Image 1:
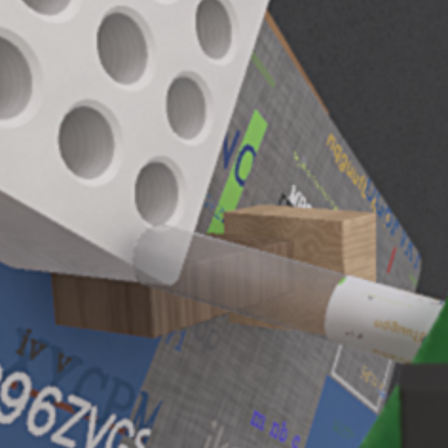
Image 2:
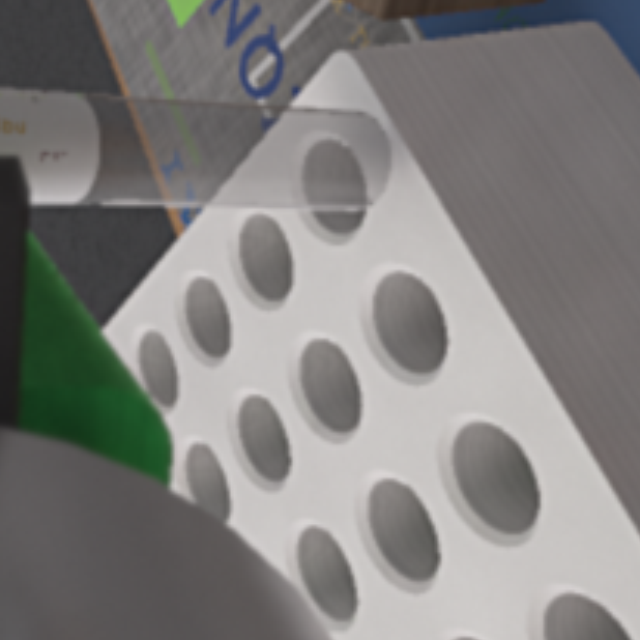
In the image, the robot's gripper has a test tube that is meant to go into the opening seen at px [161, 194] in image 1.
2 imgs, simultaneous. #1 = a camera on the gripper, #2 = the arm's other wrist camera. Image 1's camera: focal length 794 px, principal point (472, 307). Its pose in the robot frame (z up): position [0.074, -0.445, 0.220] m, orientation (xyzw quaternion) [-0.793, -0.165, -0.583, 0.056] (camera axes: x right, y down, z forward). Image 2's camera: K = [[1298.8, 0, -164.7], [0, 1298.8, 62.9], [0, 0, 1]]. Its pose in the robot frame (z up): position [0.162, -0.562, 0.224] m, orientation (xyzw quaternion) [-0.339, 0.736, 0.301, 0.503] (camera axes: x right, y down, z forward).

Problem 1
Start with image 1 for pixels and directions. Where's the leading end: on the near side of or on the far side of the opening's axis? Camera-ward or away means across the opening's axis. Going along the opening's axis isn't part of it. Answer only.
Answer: near side
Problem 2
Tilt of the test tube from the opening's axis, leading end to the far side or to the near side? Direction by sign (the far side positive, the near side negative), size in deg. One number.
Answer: -3
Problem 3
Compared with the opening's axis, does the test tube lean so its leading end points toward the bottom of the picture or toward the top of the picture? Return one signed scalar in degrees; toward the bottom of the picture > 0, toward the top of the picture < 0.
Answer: -9
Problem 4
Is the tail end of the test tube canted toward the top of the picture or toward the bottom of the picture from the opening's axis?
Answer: down
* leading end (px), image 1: (152, 253)
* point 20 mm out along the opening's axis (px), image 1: (217, 198)
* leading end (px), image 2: (358, 160)
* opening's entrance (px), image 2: (326, 188)
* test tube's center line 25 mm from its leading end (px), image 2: (245, 155)
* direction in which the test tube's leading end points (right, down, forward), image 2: [0.93, 0.06, 0.36]
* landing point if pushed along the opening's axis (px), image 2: (397, 154)
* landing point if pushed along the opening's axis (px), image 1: (127, 251)
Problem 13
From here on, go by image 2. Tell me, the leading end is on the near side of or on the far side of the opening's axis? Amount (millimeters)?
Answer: 22 mm to the near side
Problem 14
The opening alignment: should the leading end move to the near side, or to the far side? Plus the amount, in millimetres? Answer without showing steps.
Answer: 22 mm to the far side
